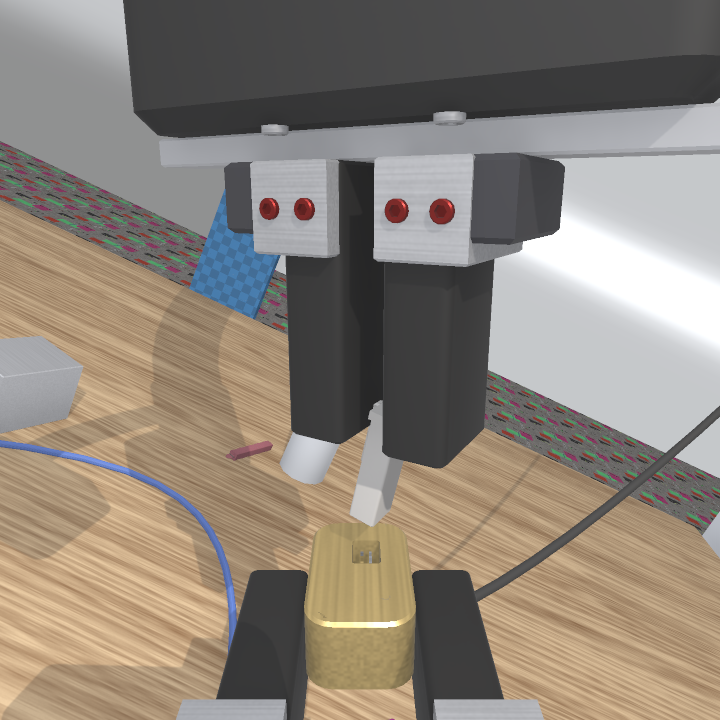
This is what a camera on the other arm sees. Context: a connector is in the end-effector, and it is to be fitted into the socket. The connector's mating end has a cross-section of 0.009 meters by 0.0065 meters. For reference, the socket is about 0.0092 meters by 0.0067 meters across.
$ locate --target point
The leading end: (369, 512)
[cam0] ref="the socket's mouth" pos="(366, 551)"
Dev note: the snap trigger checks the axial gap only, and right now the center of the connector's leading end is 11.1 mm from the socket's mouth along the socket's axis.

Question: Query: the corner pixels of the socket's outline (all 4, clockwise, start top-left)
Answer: (352, 540), (379, 540), (381, 563), (351, 563)

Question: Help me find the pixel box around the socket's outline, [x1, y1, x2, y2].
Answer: [351, 540, 381, 563]

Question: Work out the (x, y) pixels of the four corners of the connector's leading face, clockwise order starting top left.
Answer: (347, 514), (367, 497), (391, 510), (372, 528)

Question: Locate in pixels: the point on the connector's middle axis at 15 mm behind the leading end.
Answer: (383, 458)

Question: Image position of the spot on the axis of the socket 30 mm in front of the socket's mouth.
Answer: (366, 434)

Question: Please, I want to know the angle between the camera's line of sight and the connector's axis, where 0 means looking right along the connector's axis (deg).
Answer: 53 degrees

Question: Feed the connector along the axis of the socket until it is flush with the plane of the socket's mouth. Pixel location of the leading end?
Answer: (369, 554)

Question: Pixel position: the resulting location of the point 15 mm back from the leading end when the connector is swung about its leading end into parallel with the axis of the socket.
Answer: (370, 453)

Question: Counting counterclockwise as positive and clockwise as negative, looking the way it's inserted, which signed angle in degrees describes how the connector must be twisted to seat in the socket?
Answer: 31°

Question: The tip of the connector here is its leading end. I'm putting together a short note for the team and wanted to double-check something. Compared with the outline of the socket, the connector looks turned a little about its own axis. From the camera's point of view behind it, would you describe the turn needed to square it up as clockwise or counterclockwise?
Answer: Counterclockwise

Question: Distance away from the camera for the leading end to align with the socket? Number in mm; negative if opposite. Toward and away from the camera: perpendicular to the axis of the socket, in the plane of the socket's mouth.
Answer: 1.0

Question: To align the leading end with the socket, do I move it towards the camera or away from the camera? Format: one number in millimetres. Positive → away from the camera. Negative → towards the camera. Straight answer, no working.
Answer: 1.0

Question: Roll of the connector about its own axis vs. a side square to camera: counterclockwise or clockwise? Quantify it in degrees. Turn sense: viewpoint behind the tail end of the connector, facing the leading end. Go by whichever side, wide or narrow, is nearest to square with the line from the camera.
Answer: clockwise, 22 degrees

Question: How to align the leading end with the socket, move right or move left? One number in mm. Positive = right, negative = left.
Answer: -0.8

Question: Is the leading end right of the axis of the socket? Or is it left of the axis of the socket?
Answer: right

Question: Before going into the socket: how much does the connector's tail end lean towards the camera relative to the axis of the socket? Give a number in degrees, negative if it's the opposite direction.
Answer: 7

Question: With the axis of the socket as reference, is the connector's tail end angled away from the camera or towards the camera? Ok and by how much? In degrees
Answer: towards, 7 degrees
